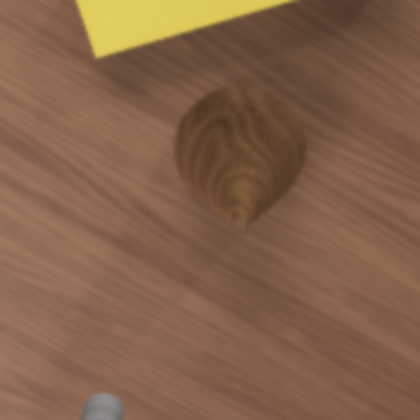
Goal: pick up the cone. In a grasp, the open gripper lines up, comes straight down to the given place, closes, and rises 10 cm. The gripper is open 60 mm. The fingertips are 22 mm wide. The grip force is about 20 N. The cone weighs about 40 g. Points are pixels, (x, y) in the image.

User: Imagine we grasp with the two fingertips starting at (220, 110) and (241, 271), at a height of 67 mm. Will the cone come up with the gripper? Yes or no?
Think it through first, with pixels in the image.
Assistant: Way in: clear.
The fingers overlap it by 9 mm from their tips.
Width at the pads: 9 mm
Once gripped, the pads press on it about 20° from head-on.
Weight: about 40 g
Center of mass: (240, 166), 0 mm horizontally from the middle of where it's gripped
The pads can hold that.
Answer: Yes
